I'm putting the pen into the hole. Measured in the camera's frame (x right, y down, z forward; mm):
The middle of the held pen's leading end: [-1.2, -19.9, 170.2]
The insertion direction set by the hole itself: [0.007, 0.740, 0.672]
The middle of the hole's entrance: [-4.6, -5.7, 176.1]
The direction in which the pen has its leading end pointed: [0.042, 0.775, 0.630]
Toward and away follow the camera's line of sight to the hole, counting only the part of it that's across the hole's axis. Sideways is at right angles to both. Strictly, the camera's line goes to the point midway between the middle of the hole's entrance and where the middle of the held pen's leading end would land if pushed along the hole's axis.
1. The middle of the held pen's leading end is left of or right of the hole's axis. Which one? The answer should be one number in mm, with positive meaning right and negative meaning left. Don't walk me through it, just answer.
4

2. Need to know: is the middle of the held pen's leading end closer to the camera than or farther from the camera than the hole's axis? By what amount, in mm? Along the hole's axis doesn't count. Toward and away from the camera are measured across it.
Farther, 5 mm

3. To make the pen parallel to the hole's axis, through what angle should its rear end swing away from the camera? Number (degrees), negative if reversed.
-3.2

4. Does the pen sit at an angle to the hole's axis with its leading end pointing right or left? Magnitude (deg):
Right, 2.0°
